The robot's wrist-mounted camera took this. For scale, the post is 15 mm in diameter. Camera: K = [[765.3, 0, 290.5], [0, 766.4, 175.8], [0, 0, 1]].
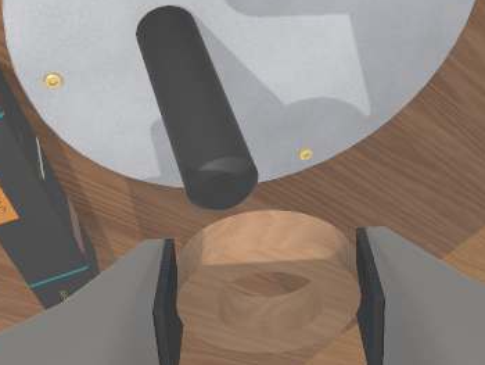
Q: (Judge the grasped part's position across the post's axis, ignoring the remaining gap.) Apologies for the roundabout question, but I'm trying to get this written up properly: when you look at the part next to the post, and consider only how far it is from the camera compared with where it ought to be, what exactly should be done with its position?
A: Move it farther from the camera

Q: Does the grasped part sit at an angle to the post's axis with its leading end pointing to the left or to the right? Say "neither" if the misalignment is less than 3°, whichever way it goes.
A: Right

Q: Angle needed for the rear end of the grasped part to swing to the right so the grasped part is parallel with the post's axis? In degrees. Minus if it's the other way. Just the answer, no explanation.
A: 14

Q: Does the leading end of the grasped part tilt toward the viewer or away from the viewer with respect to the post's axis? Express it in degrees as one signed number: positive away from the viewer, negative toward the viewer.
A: 4

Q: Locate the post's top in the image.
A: [225, 191]

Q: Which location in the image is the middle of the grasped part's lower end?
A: [267, 266]

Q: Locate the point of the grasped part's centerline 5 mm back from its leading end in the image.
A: [268, 291]

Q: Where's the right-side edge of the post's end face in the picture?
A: [251, 181]

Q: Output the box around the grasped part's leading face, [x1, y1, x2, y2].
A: [178, 209, 355, 315]

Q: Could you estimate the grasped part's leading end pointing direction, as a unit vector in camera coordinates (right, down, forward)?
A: [-0.06, -0.73, 0.68]

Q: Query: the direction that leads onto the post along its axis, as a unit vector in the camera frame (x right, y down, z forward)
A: [-0.32, -0.70, 0.64]

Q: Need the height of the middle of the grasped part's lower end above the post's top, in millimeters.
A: 27.6

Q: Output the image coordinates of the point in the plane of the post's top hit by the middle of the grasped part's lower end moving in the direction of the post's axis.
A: [223, 153]

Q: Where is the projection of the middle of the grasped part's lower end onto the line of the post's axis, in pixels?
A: [266, 303]
